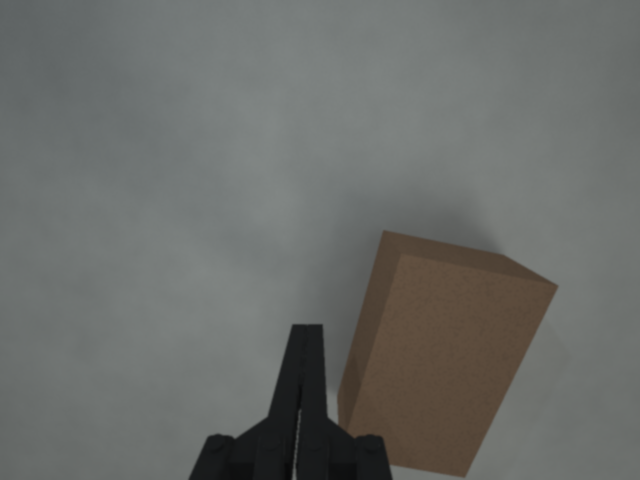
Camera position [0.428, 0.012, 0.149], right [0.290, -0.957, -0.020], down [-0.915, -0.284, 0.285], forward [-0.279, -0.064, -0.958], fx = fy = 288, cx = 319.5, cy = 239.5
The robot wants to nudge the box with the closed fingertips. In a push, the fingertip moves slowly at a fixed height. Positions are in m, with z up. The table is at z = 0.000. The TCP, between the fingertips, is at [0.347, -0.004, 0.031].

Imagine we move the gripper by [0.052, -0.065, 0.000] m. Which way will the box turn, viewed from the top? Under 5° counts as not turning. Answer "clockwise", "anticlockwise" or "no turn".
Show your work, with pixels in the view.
The push goes from [307, 334] to [481, 276].
In the view, it goes mostly right.
The center of mass is at [423, 353]. Projected to the push's height, it's at [431, 368].
The push's line passes above the center of mass.
Pushing right, above the center of mass, turns it clockwise.
Answer: clockwise
